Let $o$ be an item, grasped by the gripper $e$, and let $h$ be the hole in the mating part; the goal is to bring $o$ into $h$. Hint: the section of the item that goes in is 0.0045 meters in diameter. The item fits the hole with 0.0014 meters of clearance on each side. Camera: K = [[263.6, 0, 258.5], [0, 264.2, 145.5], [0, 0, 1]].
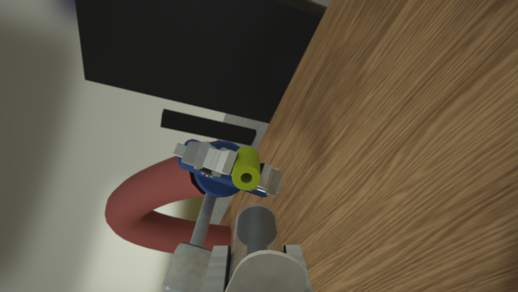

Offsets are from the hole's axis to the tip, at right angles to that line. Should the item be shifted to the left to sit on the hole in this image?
Yes

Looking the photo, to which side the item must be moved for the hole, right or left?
Left

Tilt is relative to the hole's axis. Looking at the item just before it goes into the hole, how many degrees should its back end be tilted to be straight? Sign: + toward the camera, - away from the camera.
-5°

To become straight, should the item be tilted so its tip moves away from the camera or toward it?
It should be tilted so its tip moves toward the camera.

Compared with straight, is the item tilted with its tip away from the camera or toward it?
It's tilted with its tip away from the camera.
